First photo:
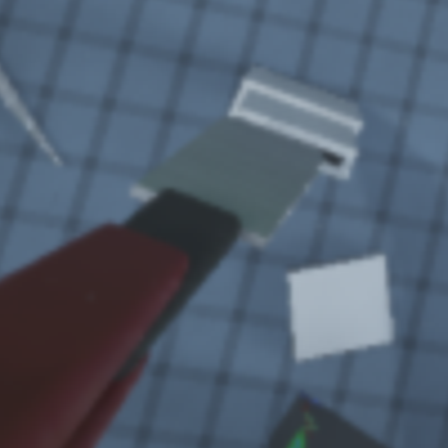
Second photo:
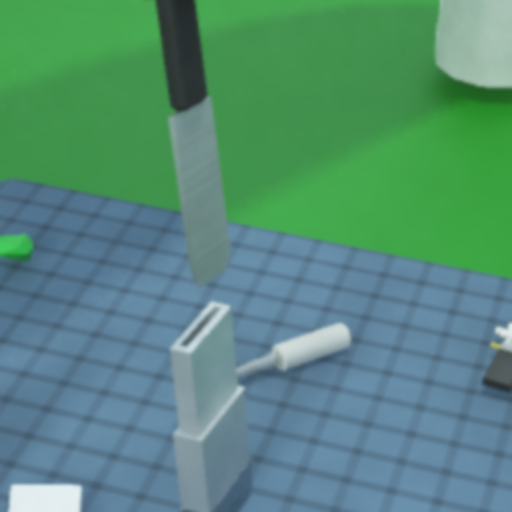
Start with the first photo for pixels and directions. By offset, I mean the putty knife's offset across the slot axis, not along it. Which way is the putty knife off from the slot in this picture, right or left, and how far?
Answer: Left, 2.8 mm
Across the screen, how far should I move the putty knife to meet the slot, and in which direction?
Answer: 2.8 mm to the right
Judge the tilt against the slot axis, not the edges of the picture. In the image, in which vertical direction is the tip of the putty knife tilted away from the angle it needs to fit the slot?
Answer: Up
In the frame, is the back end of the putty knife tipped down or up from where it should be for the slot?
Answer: down
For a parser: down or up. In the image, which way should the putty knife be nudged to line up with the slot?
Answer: down
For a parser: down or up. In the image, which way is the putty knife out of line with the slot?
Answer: up
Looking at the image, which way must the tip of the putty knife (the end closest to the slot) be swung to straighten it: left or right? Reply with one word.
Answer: left
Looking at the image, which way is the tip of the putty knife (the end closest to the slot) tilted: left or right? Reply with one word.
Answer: right
